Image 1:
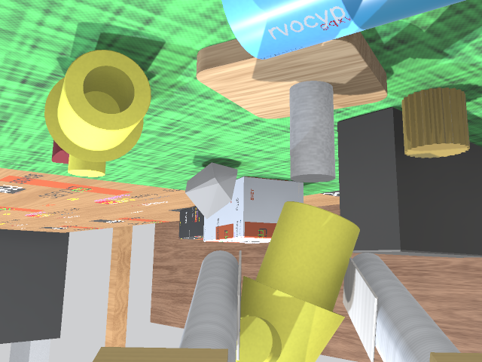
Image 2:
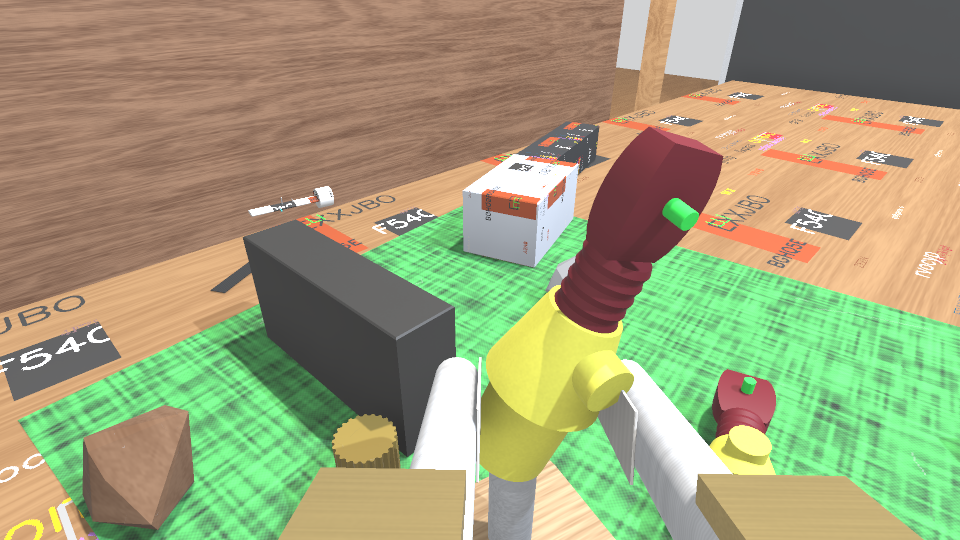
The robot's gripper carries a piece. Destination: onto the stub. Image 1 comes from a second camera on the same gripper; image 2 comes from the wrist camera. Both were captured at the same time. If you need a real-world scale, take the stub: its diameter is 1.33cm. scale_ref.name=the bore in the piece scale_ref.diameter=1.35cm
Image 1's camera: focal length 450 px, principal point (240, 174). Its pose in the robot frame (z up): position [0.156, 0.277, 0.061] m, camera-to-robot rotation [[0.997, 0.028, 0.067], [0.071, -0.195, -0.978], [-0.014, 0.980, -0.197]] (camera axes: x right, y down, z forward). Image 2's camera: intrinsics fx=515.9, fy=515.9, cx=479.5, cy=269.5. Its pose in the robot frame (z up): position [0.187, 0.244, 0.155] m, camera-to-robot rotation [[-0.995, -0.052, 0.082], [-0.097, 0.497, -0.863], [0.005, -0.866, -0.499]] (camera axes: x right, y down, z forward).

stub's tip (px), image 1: (312, 178)
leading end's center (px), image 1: (321, 216)
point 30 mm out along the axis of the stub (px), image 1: (314, 282)
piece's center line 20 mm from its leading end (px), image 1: (298, 281)
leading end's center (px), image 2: (505, 444)
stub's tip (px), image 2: (512, 471)
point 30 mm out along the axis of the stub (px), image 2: (517, 390)
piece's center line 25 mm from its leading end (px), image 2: (544, 378)
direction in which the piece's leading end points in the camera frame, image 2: [-0.36, 0.80, 0.48]
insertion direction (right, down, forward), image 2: [0.00, 0.87, 0.50]
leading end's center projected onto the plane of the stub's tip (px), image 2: (504, 472)
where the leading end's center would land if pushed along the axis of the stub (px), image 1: (320, 178)
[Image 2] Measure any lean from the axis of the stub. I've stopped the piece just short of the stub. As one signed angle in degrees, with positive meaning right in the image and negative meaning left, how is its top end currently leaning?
21°
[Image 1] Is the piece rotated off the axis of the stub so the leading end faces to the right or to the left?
right
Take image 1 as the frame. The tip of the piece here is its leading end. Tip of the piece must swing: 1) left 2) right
1
